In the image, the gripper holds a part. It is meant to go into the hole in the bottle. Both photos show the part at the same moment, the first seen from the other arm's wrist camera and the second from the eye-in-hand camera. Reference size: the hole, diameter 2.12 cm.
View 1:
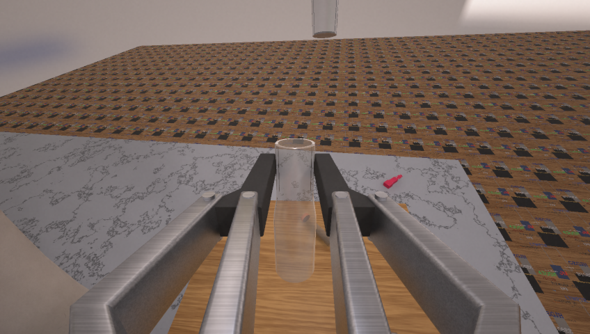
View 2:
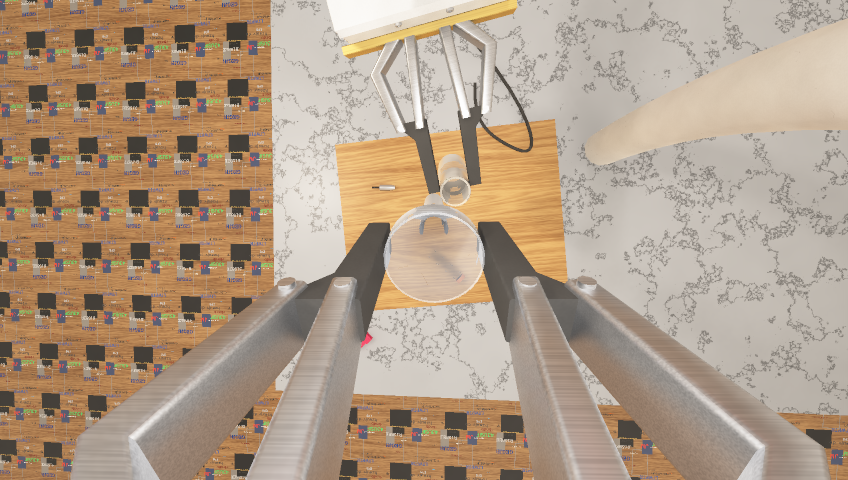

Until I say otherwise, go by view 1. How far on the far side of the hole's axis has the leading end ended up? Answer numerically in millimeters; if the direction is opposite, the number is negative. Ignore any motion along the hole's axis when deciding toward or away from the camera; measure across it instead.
-10
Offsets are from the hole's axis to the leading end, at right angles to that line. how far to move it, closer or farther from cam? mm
farther, 10 mm
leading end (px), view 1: [324, 35]
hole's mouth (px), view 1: [295, 142]
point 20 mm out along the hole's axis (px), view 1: [295, 109]
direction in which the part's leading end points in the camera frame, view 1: [0.03, 0.93, 0.37]
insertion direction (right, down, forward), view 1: [0.00, 0.93, 0.36]
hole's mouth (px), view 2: [455, 191]
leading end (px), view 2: [433, 202]
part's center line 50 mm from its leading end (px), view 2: [433, 232]
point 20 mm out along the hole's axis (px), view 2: [456, 199]
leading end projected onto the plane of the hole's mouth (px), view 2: [435, 181]
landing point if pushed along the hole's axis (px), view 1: [319, 147]
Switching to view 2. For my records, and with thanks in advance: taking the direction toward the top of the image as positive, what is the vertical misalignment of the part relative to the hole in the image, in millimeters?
+8 mm
